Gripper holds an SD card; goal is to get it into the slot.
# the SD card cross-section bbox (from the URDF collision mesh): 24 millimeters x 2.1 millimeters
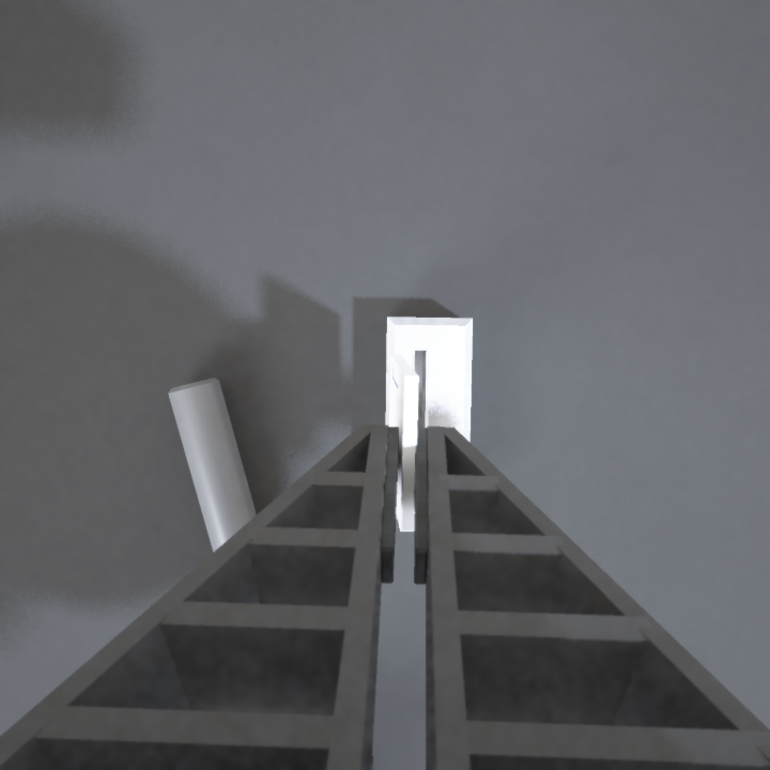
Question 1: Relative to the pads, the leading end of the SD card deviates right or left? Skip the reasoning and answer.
left
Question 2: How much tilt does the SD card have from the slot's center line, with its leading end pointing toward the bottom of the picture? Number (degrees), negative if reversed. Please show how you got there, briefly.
Leading end at [394, 413]
30 mm back along its center line: [408, 452]
If it were straight, that would be at [396, 437]
The difference has a component of 14.8 px toward the bottom of the picture
At about 6.49 px/mm, that's 14.8 / 6.49 = 2.3 mm
Its back end leans asin(2.3 / 30) = 4° that way, so its leading end points toward the top of the picture
Answer: -4
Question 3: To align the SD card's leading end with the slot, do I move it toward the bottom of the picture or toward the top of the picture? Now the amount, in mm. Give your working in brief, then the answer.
Leading end at [394, 413], slot at [419, 407]
Gap along the axis ≈ 7.6 mm
Pushed straight in, it lands at [394, 409]
Its miss has a component of 2.1 px toward the bottom of the picture
Scale that way ≈ 4.65 px/mm
Offset = 2.1 / 4.65 = 0.5 mm
Answer: up, 0.5 mm
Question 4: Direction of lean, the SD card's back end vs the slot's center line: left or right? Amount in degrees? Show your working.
Leading end at [394, 413]
30 mm back along its center line: [408, 452]
If it were straight, that would be at [396, 437]
The difference has a component of 11.4 px right
At about 6.55 px/mm, that's 11.4 / 6.55 = 1.7 mm
Its back end leans asin(1.7 / 30) = 3° that way, so its leading end points left
Answer: right, 3°
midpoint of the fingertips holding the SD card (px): [407, 442]
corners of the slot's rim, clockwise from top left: [414, 350], [426, 350], [424, 463], [413, 463]
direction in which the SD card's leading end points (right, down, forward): [-0.07, -0.14, 0.99]
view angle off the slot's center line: 7°
